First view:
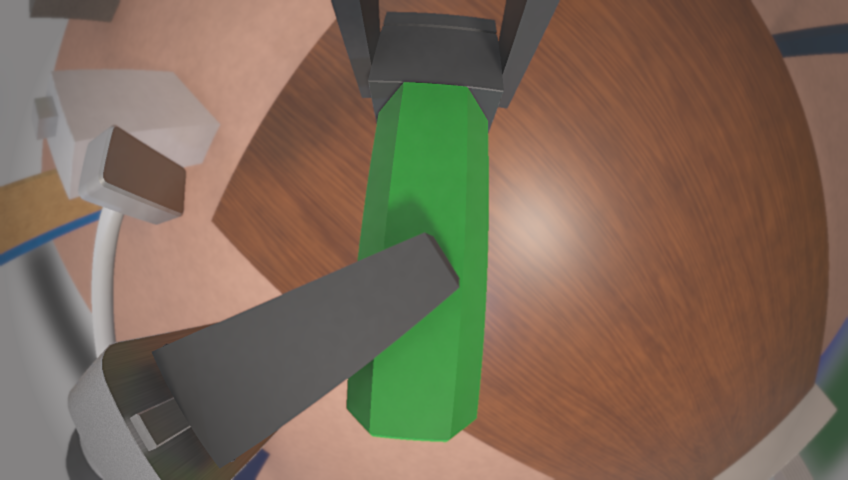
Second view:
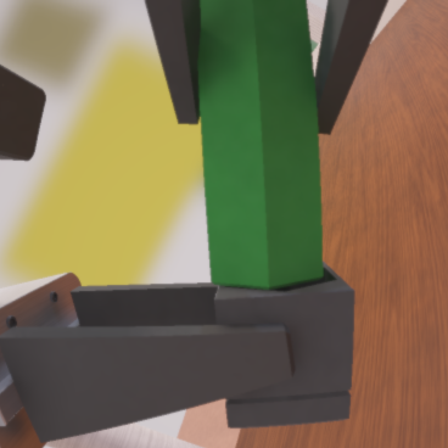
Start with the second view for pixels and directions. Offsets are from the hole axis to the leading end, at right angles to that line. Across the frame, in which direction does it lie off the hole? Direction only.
left
